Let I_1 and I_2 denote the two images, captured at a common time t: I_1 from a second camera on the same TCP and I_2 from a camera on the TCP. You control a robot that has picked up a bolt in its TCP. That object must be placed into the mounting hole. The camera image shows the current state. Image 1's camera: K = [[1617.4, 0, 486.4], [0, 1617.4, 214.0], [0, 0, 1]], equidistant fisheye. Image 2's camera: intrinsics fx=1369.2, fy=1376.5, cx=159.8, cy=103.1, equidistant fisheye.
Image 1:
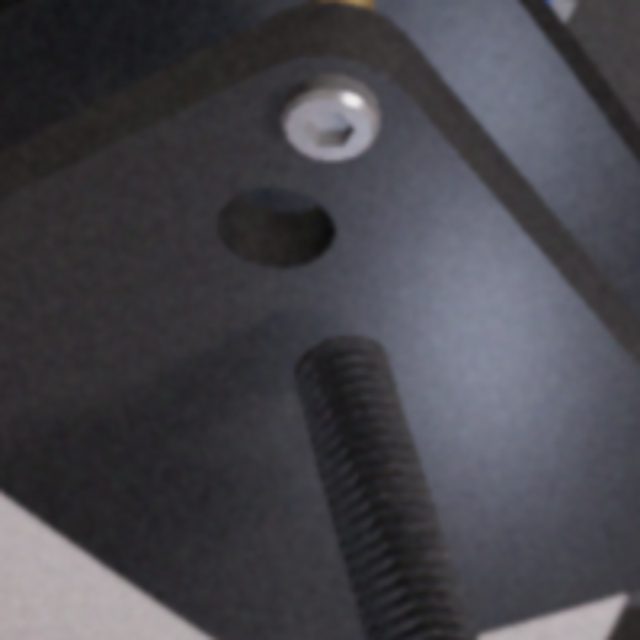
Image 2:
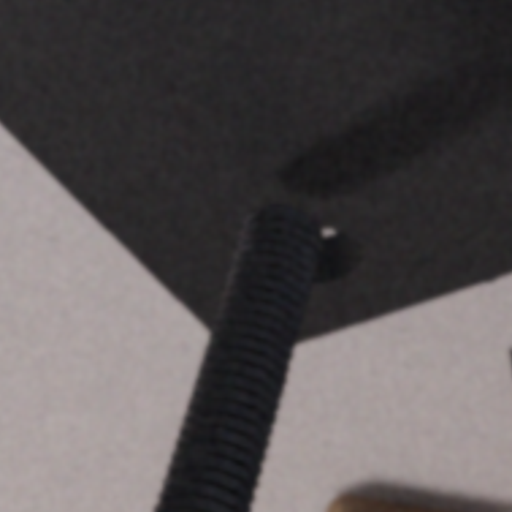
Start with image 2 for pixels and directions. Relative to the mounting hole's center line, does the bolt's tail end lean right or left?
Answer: left
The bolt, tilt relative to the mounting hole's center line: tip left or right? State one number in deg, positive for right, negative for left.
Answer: 16
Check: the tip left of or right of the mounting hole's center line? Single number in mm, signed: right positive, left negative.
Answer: -3
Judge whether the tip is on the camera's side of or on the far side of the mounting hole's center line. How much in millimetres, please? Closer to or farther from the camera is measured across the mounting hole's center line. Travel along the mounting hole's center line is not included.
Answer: camera's side, 11 mm
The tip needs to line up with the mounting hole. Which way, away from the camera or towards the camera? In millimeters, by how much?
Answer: away, 11 mm
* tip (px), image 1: (340, 365)
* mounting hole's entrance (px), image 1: (276, 229)
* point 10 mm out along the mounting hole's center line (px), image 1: (264, 329)
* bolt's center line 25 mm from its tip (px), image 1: (417, 628)
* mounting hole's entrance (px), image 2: (318, 257)
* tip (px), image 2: (284, 229)
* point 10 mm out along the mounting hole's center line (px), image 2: (325, 338)
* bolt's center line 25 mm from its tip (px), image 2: (218, 456)
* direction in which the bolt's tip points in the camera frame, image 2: [0.27, -0.71, 0.65]
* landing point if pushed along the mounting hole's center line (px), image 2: (282, 190)
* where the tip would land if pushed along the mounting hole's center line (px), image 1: (343, 319)
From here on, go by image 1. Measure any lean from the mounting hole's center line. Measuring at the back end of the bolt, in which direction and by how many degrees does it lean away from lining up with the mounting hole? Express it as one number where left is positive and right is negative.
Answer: -16°
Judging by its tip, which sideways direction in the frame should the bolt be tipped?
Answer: Right
